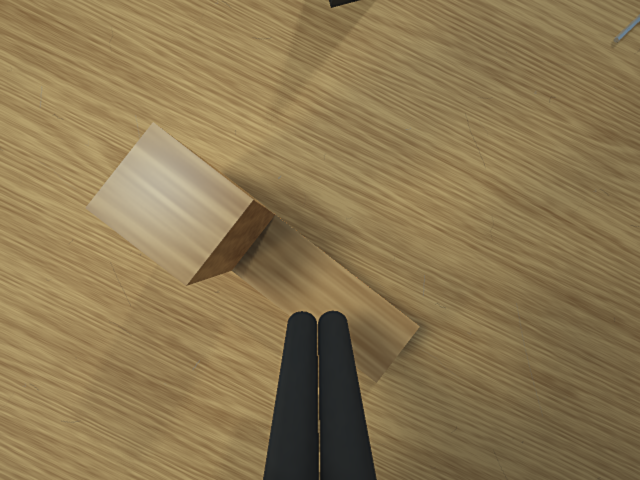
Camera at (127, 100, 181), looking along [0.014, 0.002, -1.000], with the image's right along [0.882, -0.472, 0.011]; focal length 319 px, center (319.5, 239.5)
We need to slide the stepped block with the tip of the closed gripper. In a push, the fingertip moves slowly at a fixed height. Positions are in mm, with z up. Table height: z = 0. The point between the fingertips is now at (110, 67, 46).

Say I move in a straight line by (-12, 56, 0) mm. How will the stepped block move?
It slides along with almost no turn.

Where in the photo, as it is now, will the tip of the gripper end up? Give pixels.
(228, 226)

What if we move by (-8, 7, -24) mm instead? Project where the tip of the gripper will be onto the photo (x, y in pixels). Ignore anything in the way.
(296, 313)

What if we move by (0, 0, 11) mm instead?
(317, 338)

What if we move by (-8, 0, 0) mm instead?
(300, 339)

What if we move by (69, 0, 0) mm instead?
(459, 253)

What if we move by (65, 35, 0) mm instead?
(414, 183)

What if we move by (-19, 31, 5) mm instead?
(239, 288)
